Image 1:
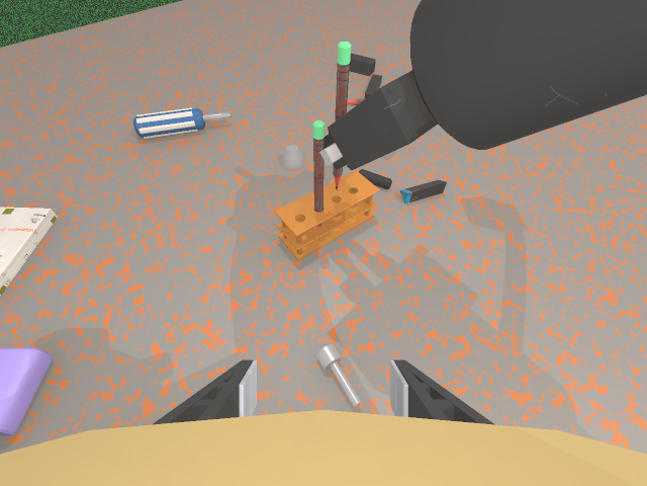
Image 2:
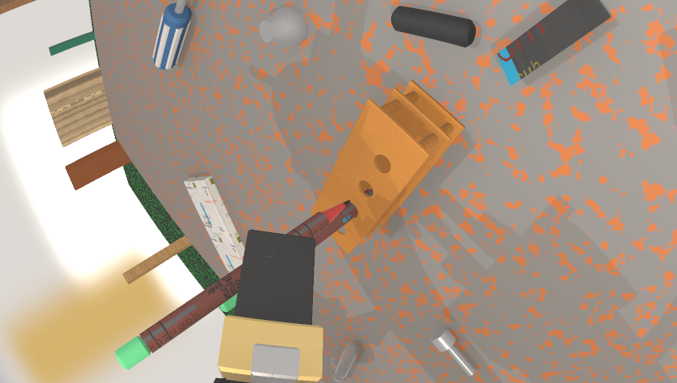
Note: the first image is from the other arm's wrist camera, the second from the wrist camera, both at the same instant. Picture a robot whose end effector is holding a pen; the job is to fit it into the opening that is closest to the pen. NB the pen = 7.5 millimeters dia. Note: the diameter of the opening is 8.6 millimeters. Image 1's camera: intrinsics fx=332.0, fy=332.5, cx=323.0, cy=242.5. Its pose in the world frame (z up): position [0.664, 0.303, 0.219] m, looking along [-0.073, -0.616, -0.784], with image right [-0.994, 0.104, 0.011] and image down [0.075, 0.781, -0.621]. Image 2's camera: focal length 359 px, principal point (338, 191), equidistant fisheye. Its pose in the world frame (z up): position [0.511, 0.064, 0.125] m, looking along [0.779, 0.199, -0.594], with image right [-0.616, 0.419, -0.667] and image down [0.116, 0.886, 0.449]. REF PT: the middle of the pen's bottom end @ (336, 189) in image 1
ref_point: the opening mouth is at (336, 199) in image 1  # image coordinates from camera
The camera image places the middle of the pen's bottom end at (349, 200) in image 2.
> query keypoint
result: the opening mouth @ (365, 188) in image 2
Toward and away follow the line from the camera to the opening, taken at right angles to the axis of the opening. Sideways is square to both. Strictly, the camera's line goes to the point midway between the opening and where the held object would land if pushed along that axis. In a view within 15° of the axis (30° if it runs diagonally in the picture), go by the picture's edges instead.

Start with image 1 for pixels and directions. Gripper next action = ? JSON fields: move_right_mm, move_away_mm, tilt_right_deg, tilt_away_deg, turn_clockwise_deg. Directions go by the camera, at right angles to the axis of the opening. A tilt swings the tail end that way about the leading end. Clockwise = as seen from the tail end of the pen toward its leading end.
{"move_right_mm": 0.3, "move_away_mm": 0.3, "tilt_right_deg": 0, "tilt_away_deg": 0, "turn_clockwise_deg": 0}
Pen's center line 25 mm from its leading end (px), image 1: (337, 165)
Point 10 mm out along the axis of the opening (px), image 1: (336, 190)
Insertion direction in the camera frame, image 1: [-0.01, 0.62, 0.78]
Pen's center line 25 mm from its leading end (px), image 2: (308, 229)
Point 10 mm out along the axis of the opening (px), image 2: (351, 199)
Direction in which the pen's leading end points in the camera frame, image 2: [0.67, -0.45, 0.59]
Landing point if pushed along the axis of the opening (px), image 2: (365, 189)
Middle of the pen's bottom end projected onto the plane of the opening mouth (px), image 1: (336, 199)
